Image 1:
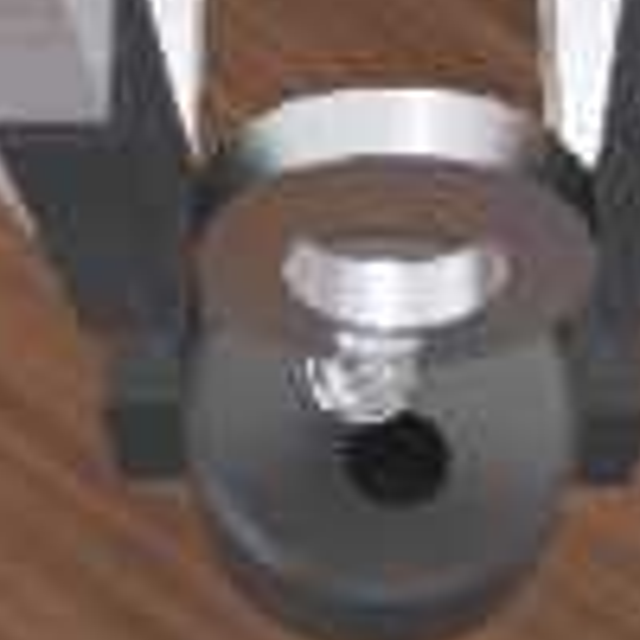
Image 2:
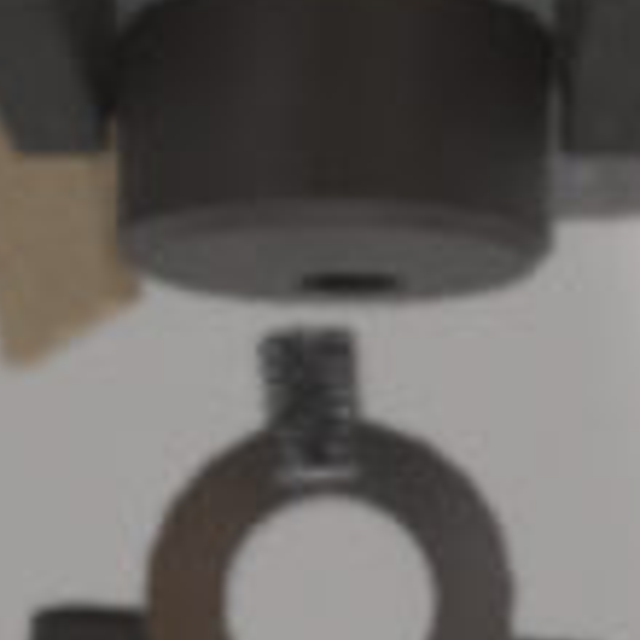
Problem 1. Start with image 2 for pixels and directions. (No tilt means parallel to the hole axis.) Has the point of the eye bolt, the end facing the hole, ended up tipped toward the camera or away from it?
Away from it
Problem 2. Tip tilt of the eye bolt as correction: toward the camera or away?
As correction, the tip should be tilted 3° toward the camera.
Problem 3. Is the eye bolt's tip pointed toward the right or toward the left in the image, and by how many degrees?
Toward the left, 5°
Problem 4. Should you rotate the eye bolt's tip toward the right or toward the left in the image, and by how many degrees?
Toward the right, 5°
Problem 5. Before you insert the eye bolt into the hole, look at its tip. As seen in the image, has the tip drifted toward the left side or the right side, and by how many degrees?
The left side, 5 degrees
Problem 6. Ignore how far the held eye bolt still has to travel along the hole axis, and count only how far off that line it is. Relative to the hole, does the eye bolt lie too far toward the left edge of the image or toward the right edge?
It lies too far toward the left edge.
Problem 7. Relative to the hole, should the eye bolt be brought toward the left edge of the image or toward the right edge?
It should be brought toward the right edge.
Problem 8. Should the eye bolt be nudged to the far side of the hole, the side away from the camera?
Yes
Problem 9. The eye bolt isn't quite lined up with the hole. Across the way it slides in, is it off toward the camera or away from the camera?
toward
